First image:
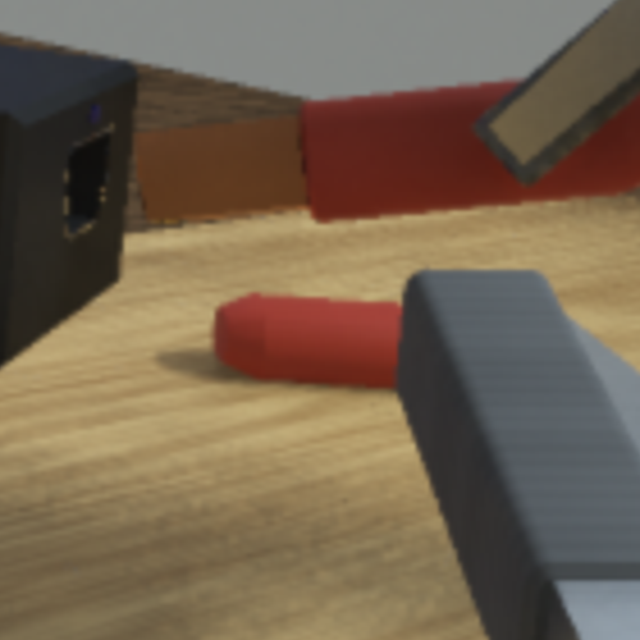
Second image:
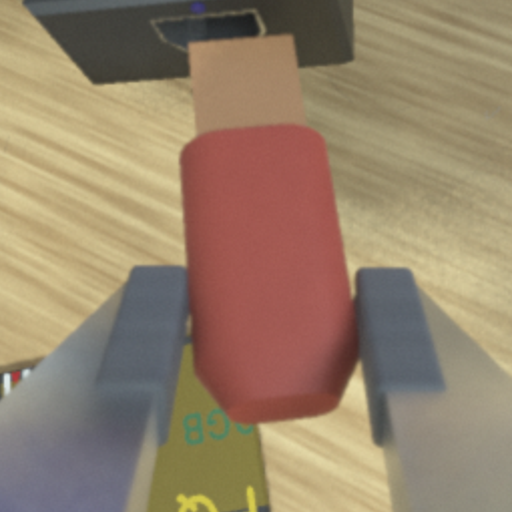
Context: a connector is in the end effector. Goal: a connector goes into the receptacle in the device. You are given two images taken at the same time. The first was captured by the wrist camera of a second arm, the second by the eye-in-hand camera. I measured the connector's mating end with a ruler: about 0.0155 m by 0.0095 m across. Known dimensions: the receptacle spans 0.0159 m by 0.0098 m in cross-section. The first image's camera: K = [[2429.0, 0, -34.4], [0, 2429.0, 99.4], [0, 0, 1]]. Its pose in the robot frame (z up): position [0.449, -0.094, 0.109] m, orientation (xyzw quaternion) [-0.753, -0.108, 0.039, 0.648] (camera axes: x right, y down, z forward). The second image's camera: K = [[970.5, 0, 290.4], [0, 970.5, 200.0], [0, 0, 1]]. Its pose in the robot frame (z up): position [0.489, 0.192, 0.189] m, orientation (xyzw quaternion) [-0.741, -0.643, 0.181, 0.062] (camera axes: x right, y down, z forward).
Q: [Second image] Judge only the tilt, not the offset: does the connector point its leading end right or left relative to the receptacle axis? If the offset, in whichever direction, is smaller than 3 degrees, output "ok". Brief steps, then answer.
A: Leading end at [241, 59]
50 mm back along its center line: [277, 359]
If it were straight, that would be at [234, 387]
The difference has a component of 39.6 px right
At about 7.65 px/mm, that's 39.6 / 7.65 = 5.2 mm
Its rear end leans asin(5.2 / 50) = 6° that way, so its leading end points left
Final answer: left
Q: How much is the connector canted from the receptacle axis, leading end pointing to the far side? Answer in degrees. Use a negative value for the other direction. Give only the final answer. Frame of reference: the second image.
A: +14
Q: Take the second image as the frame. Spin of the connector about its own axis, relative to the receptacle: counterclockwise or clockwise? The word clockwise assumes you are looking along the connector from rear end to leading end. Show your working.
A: Across its leading end, its midline runs from [190, 63] to [291, 54]
Matched to the receptacle, that would run from [192, 70] to [290, 47]
So it's rolled about 12° clockwise
Final answer: clockwise
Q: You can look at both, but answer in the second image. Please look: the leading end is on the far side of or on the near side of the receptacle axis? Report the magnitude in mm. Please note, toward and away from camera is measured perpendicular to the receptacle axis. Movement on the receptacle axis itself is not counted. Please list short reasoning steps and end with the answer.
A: The second image: leading end at [241, 59], receptacle at [211, 32]
The first image: leading end at [145, 180], receptacle at [86, 184]
Let g be the gap along the axis, d the offset away from the second image's camera, and s the offset to the right in the second image
s ≈ 4.7 mm
In the second image it looks 3.8 mm out along the axis: 0.87 g + 0.48 d - 0.01 s = 3.8
In the first image it looks -1.3 mm across the axis (down is positive): 1.0 d + 0.07 s = -1.3
Solving: g = 5.3 mm, d = -1.6 mm
Final answer: near side, 1.6 mm
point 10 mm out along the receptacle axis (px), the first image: [175, 196]
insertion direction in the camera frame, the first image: [-0.94, -0.13, 0.31]
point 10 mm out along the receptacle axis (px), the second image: [209, 90]
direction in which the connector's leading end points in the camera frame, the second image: [-0.12, -0.83, 0.54]
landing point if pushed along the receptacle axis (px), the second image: [242, 28]
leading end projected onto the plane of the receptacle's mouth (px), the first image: [98, 174]
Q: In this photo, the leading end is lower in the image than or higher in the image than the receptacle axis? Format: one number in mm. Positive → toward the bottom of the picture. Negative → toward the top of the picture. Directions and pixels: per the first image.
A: -1.3
